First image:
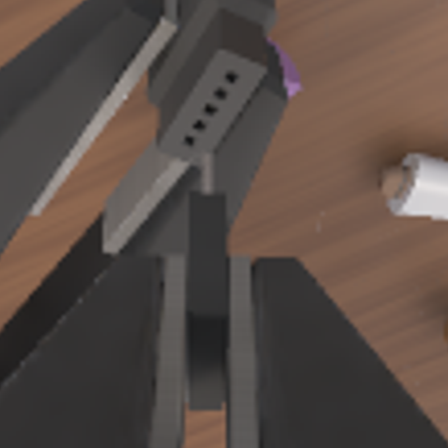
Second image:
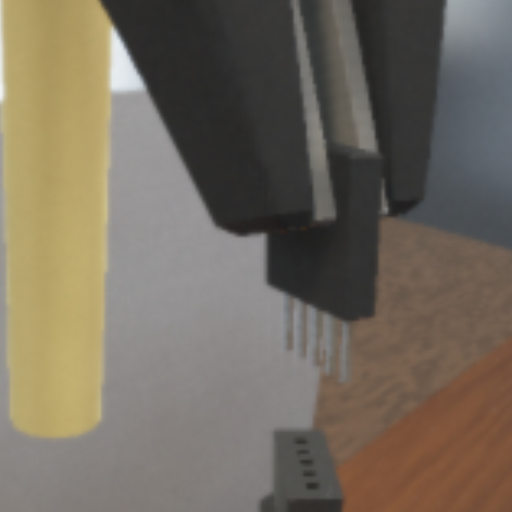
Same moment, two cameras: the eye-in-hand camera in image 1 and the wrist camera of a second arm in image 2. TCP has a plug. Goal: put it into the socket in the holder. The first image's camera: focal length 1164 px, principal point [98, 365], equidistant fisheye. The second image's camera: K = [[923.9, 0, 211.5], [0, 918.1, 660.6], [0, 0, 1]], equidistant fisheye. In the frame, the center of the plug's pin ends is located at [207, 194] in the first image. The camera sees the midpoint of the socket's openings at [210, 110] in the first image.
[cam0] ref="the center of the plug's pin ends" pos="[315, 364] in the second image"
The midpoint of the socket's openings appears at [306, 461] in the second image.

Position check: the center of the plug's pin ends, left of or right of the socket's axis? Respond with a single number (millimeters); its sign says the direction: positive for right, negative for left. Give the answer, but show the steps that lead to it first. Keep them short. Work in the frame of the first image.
Tip at [207, 194], socket at [210, 110]
Gap along the axis ≈ 12.2 mm
Pushed straight in, it lands at [207, 120]
Its miss has a component of 2.4 px left
Scale that way ≈ 8.98 px/mm
Offset = 2.4 / 8.98 = 0.3 mm
=> -0.3
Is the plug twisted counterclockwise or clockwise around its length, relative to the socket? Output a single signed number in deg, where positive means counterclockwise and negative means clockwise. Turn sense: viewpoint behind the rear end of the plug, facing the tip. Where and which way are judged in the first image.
+27
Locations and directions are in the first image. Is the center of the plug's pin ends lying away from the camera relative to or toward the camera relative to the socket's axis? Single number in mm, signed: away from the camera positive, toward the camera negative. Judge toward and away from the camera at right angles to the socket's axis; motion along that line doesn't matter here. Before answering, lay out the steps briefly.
The first image: tip at [207, 194], socket at [210, 110]
The second image: tip at [315, 364], socket at [306, 461]
Let g be the gap along the axis, d the offset away from the first image's camera, and s the offset to the right in the first image
s ≈ -0.3 mm
In the first image it looks 8.7 mm out along the axis: 0.62 g + 0.78 d = 8.7
In the second image it looks 10.1 mm out along the axis: 0.88 g - 0.39 d + 0.28 s = 10.1
Solving: g = 12.2 mm, d = 1.4 mm
=> +1.4
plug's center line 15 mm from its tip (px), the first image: [207, 300]
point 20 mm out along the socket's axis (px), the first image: [209, 237]
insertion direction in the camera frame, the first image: [0.07, -0.77, 0.63]
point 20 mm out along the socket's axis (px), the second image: [312, 289]
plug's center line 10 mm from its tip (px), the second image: [318, 272]
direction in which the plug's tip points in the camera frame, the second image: [0.02, 0.76, 0.65]
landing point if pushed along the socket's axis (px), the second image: [311, 467]
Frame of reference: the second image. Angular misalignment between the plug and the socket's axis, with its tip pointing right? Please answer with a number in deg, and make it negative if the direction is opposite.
0
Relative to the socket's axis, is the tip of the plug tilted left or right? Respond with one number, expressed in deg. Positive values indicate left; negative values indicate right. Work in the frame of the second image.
0
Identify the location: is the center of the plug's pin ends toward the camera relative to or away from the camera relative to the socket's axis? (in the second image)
toward
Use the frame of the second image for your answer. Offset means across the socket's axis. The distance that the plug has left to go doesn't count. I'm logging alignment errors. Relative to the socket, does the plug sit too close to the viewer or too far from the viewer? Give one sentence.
It sits too close to the viewer.
